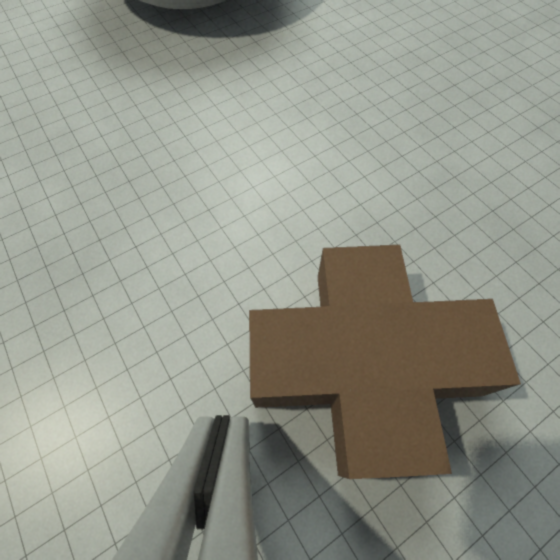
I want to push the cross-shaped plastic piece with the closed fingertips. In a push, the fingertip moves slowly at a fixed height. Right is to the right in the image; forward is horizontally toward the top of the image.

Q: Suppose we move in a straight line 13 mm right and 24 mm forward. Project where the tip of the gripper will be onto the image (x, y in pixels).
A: (269, 350)

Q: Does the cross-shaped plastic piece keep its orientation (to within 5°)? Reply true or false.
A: false
